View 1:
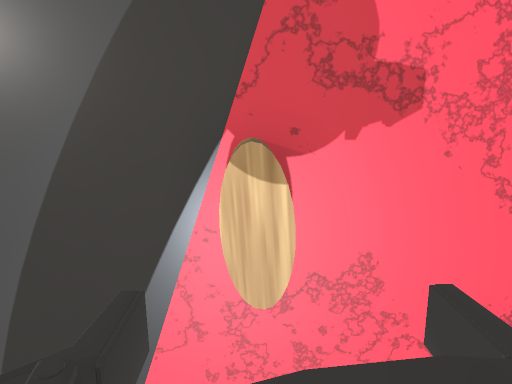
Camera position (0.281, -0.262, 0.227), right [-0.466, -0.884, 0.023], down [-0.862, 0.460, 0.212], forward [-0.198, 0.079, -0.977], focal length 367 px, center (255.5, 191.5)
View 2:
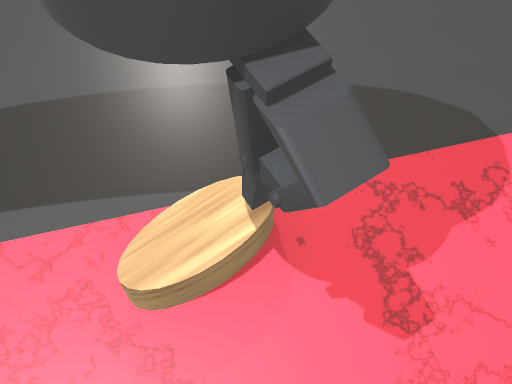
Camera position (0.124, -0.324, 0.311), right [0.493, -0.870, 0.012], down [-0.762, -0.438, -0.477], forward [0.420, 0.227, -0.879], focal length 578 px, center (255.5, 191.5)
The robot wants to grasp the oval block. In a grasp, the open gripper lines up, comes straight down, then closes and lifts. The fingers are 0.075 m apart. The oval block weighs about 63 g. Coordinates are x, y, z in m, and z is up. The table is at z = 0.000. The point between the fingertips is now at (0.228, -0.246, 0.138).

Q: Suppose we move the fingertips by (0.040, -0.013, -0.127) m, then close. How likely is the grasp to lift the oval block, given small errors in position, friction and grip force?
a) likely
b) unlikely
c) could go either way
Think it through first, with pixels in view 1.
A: Open fingertips: (188, 135) and (317, 134)
Their height above the table: 0.011 m
Way in: clear.
The fingers overlap it by 0.023 m from their tips.
They meet a corner or a slope.
That's too steep for friction to hold.
Answer: b
